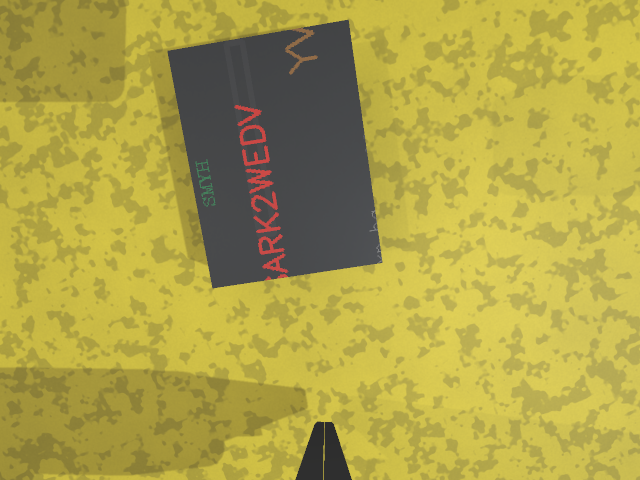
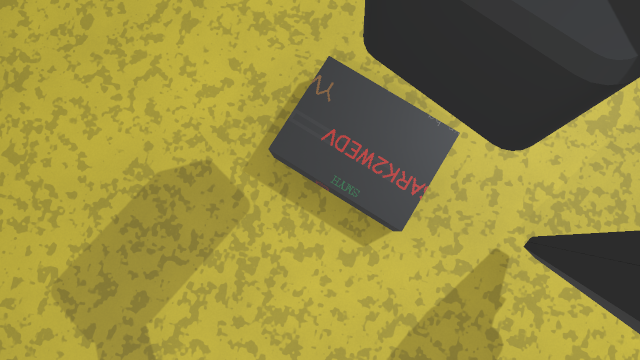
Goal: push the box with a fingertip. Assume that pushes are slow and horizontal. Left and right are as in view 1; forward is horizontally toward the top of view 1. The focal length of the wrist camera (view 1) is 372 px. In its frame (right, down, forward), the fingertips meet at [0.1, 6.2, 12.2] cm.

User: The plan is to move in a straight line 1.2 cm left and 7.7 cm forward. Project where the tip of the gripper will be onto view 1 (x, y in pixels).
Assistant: [285, 191]

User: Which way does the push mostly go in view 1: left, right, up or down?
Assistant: up

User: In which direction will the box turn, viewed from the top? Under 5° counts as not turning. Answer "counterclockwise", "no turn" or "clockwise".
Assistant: no turn

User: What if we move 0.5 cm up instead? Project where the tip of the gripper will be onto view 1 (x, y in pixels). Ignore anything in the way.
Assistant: [324, 438]
